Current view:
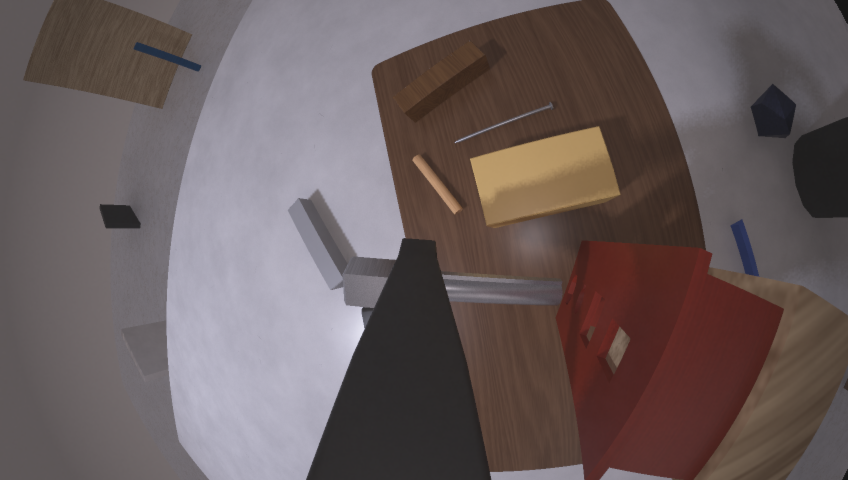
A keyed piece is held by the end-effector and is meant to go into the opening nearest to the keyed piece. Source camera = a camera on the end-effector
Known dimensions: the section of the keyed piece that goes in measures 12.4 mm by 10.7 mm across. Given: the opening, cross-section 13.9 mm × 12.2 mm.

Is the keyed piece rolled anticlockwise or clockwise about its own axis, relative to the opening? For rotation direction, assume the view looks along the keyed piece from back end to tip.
Clockwise

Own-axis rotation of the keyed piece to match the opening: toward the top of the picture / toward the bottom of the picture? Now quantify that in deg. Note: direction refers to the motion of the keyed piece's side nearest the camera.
19 deg up

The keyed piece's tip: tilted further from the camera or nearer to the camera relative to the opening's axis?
Further

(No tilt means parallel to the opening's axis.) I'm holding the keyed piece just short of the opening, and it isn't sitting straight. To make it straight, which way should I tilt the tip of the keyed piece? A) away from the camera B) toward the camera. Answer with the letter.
B

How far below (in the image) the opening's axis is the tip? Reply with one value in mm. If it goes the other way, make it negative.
0.1
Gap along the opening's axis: 12.0 mm
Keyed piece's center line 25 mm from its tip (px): [504, 291]

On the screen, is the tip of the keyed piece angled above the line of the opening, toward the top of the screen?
Yes

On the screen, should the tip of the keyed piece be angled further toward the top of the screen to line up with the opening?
No

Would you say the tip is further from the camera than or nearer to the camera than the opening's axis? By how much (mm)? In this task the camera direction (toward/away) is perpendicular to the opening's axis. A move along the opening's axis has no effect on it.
Hard to tell from this view: somewhere between 12.0 mm nearer and 2.0 mm nearer. I'd look again from closer, or from another side.
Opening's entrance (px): [579, 301]
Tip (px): [556, 293]
